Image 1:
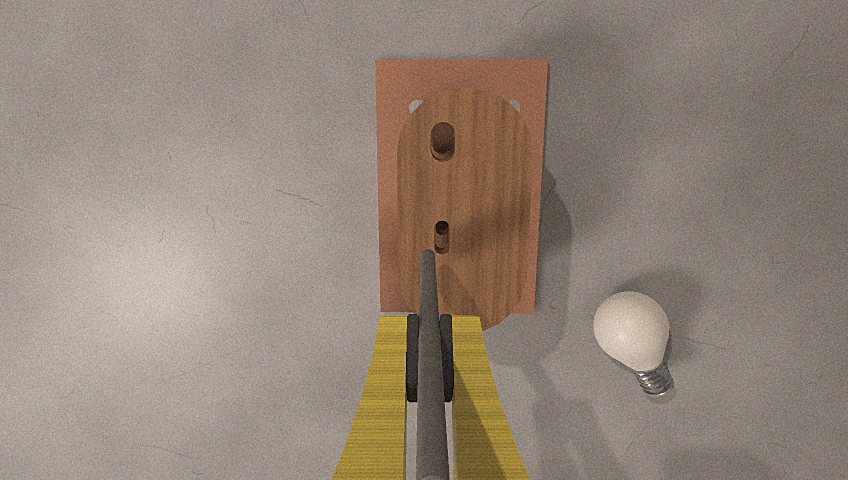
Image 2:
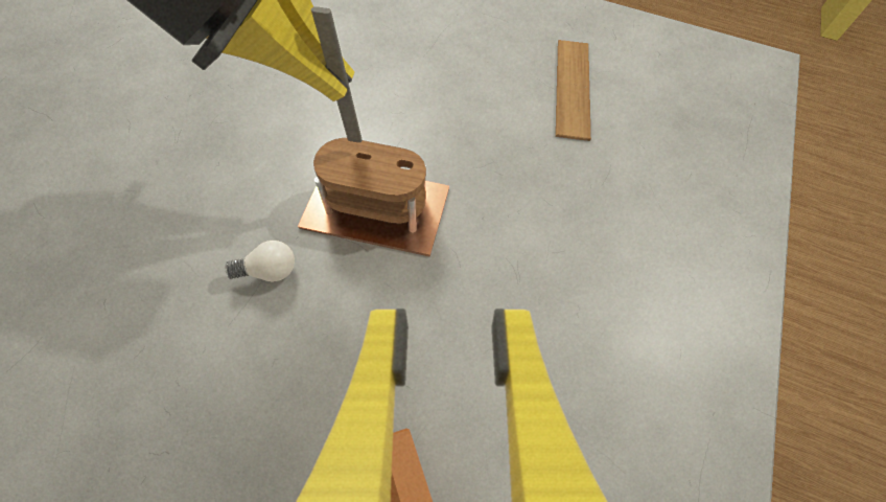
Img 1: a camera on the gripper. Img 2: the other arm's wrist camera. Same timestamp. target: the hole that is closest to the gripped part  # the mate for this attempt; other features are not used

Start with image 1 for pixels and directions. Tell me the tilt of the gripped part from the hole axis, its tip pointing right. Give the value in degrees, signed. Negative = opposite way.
-2
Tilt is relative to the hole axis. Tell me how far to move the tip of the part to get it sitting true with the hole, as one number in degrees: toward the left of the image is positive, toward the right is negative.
-2°
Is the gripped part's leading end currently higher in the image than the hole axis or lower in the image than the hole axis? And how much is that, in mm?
6 mm lower
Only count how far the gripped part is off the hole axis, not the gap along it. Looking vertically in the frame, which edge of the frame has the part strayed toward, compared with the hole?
The bottom edge
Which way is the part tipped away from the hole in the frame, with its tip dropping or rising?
rising
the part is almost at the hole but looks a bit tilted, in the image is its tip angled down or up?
its tip is angled up.
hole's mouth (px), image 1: (442, 237)
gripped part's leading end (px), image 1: (427, 265)
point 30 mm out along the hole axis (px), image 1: (441, 268)
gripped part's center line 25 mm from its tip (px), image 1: (428, 301)
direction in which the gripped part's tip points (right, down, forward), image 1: [0.00, -0.28, 0.96]
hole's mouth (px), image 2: (363, 156)
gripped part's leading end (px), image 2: (354, 139)
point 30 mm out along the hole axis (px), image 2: (357, 121)
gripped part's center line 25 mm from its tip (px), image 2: (347, 110)
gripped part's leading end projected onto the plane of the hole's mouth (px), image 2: (356, 150)
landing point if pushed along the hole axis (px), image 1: (428, 256)
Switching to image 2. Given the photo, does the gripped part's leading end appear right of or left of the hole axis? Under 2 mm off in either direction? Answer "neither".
left
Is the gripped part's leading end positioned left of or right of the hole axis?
left
